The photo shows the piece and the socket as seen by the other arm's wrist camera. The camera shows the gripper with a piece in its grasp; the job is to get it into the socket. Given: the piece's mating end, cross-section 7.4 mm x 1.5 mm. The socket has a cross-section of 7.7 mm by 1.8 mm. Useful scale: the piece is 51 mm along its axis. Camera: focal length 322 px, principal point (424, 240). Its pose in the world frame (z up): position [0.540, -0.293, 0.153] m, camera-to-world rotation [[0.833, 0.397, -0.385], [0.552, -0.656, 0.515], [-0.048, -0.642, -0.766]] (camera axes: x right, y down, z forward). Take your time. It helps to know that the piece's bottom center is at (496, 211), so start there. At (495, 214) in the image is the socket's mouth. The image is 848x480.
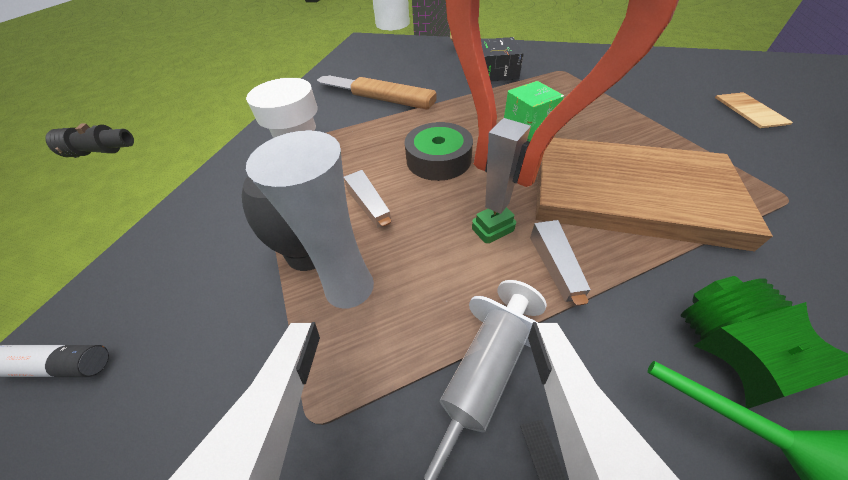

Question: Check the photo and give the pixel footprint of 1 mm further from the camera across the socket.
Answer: 1.2
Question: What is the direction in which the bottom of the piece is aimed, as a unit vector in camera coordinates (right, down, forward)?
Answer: [0.05, 0.65, 0.76]
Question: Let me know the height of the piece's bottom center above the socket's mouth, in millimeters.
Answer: 10.9
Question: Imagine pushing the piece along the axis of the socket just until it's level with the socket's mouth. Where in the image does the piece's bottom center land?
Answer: (493, 224)
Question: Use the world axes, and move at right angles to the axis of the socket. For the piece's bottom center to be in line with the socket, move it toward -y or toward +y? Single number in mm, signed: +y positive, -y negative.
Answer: 7.9
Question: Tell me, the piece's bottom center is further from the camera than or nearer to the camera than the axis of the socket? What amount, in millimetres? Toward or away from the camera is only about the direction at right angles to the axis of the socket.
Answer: 8.3 mm nearer
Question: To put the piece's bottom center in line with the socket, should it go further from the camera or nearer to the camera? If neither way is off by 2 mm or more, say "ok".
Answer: further
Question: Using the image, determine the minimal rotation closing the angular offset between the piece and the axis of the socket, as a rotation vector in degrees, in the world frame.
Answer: [0, 0, 0]
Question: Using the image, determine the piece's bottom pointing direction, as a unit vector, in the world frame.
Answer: [0.01, 0.00, -1.00]
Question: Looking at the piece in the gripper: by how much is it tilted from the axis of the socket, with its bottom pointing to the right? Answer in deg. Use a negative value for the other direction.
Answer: 0
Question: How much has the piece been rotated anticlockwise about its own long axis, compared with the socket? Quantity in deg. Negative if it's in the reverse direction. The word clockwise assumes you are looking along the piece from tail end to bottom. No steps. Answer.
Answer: 25
